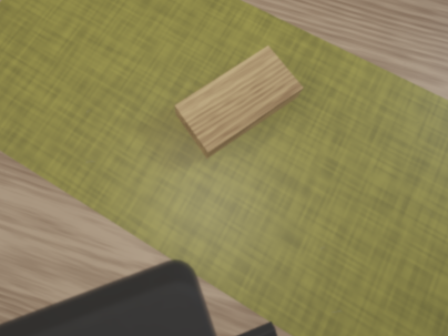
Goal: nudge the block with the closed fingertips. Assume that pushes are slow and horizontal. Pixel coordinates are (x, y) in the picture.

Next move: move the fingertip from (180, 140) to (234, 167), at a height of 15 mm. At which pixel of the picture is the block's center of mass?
(238, 101)

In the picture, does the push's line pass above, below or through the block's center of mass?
Below it

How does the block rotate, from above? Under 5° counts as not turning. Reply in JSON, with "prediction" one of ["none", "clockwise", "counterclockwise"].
{"prediction": "counterclockwise"}
